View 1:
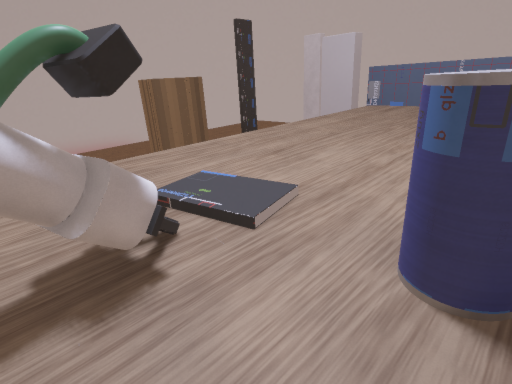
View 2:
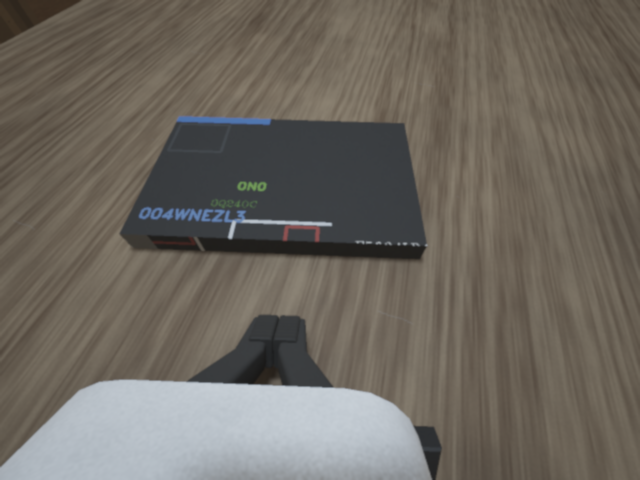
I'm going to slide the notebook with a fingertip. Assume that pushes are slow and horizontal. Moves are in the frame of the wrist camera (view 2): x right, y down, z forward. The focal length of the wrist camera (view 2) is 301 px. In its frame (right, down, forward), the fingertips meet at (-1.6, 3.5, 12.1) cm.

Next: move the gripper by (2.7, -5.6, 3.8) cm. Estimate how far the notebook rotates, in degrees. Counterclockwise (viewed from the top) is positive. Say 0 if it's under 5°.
19
